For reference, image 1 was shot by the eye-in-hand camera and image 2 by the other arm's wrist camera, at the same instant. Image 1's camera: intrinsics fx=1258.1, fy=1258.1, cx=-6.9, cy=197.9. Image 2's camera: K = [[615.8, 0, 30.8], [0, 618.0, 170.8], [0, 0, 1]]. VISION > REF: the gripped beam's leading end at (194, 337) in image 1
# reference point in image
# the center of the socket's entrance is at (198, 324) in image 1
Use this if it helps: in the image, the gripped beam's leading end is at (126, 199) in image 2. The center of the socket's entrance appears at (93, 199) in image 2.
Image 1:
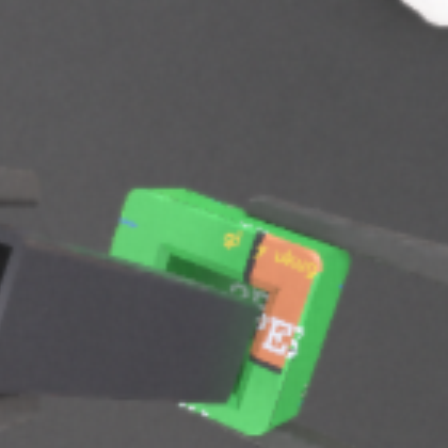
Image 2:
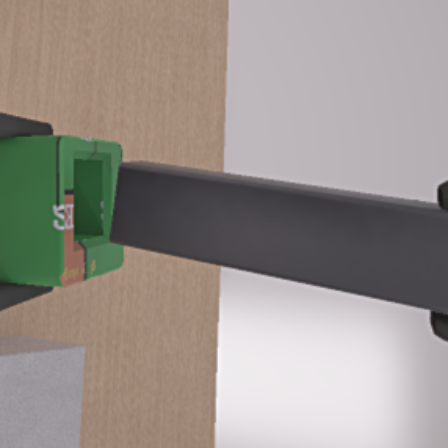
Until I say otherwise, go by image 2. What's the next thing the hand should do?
Tilt the gripped beam's back end 9° up in the image and 3° closer to the camera, pivoting on its tip. Twist it 3° clockwise, as seen from its back end. Move the gripped beam 0.0035 m farther from the camera. Then push it straight in.
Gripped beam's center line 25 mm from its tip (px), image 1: (142, 327)
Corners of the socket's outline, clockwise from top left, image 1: (166, 253), (267, 293), (232, 397), (134, 354)
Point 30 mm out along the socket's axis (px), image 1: (136, 341)
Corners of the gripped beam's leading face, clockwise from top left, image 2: (119, 162), (143, 160), (133, 233), (108, 243)
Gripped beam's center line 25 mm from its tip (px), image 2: (226, 217)
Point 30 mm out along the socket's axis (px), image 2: (205, 200)
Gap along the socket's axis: 0.0107 m
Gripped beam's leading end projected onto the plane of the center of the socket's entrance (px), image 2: (88, 199)
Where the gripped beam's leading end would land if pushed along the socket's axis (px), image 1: (214, 331)
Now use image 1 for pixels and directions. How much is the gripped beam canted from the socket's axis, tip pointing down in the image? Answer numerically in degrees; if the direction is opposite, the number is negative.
9
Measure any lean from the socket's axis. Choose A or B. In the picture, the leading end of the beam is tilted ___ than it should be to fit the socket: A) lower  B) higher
A
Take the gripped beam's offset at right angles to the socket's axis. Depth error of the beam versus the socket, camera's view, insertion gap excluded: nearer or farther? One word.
nearer
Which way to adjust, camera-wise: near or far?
Far.
